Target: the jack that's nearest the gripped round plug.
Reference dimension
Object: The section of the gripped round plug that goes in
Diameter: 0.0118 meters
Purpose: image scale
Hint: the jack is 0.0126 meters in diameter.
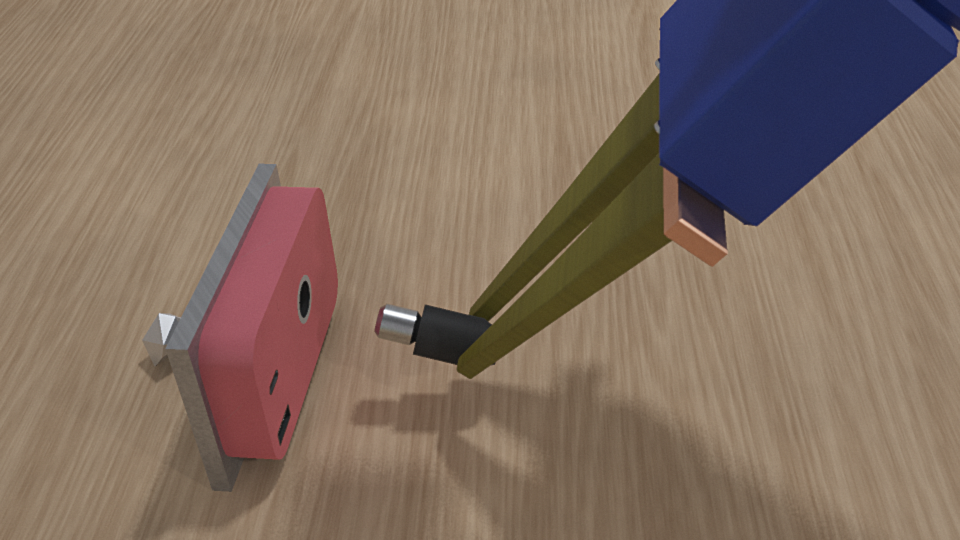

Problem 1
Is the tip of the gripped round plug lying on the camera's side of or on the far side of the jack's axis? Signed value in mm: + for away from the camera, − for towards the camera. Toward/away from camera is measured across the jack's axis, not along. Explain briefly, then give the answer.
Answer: Tip at (377, 319), jack at (304, 299)
Gap along the axis ≈ 25.6 mm
Pushed straight in, it lands at (301, 316)
Its miss has a component of 2.0 px towards the camera
Scale that way ≈ 0.85 px/mm
Offset = 2.0 / 0.85 = 2.4 mm
Answer: -2.4

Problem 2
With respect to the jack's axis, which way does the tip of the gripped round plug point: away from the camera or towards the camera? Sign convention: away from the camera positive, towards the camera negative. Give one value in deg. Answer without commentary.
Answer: -9

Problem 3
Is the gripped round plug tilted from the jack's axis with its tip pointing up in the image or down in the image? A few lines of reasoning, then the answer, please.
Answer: Tip at (377, 319)
30 mm back along its center line: (465, 340)
If it were straight, that would be at (467, 323)
The difference has a component of 17.5 px down in the image
At about 3.05 px/mm, that's 17.5 / 3.05 = 5.7 mm
Its rear end leans asin(5.7 / 30) = 11° that way, so its tip points up in the image
Answer: up

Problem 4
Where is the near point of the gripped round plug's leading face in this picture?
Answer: (376, 319)

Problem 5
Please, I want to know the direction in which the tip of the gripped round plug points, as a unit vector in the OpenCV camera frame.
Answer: [-0.97, -0.24, -0.04]

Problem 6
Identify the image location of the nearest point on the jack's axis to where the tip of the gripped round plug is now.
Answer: (379, 302)

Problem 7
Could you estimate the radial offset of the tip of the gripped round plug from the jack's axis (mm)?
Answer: 6.1
